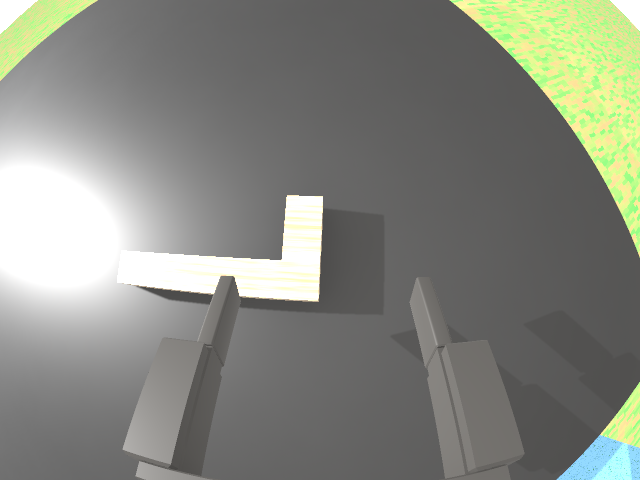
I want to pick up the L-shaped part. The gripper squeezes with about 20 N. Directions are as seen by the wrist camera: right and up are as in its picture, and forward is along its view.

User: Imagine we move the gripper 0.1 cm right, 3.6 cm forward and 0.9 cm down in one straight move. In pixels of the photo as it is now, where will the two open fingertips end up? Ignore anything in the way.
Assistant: (256, 294) and (394, 295)

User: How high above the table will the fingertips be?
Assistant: 1.1 cm

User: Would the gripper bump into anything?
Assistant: Yes.

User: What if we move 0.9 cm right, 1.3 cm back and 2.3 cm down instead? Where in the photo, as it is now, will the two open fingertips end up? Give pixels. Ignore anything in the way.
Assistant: (253, 350) and (438, 348)

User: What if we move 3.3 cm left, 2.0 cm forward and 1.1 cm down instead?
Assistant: (191, 301) and (336, 306)

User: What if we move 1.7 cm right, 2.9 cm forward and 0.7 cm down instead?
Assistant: (283, 293) and (425, 292)

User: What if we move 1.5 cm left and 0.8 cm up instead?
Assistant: (206, 271) and (380, 273)
